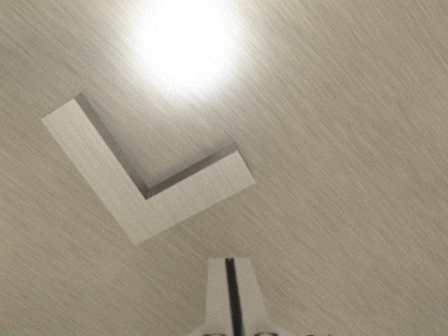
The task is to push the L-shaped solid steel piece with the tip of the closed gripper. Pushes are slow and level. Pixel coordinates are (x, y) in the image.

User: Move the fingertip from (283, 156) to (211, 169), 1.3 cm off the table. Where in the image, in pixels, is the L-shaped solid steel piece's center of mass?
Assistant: (146, 177)

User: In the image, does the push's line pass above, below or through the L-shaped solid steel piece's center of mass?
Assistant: Through it

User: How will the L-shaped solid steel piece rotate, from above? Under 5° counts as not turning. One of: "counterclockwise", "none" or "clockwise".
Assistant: none
